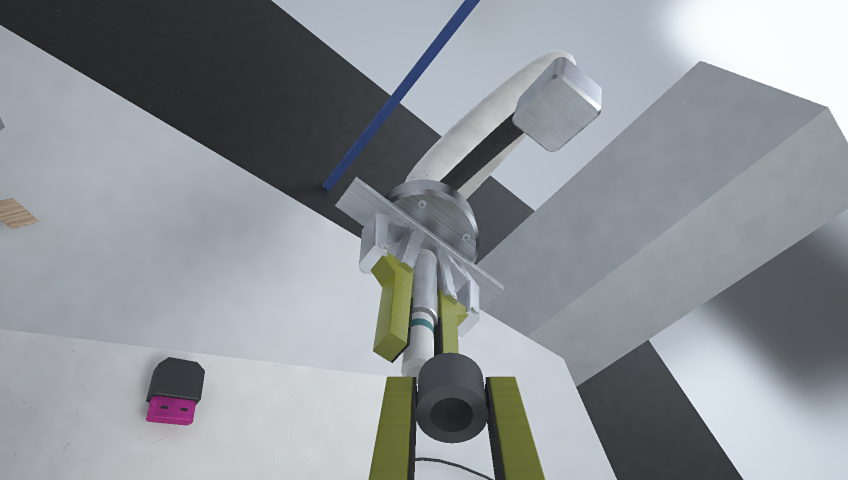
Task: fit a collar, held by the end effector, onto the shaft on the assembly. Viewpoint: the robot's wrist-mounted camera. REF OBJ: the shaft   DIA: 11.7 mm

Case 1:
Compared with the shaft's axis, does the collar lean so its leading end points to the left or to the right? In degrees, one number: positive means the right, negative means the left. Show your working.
Leading end at x=450, y=379
10 mm back along its center line: x=451, y=400
If it were straight, that would be at x=451, y=401
The difference has a component of 0.7 px to the left
At about 3.28 px/mm, that's 0.7 / 3.28 = 0.2 mm
Its rear end leans asin(0.2 / 10) = 1° that way, so its leading end points to the right
=> 1

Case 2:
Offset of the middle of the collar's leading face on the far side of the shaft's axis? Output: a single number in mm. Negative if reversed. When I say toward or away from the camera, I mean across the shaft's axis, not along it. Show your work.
Leading end at x=450, y=379, shaft at x=417, y=375
Gap along the axis ≈ 9.0 mm
Pushed straight on, it lands at x=449, y=361
Its miss has a component of 13.3 px nearer to the camera
Scale that way ≈ 2.33 px/mm
Offset = 13.3 / 2.33 = 5.7 mm
=> -5.7
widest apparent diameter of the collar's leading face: 65 px
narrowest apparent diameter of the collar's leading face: 53 px
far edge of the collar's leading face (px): x=450, y=405
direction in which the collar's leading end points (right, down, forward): [0.04, -0.34, 0.94]
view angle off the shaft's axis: 40 deg
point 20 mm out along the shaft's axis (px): x=415, y=418
